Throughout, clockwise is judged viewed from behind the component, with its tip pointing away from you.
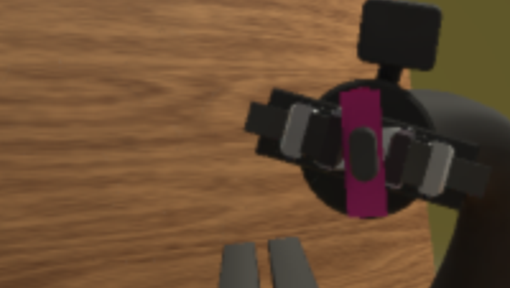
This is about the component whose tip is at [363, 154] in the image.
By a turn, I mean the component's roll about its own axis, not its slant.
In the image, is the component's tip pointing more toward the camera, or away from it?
toward
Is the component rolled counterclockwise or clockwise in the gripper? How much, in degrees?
19.1° clockwise
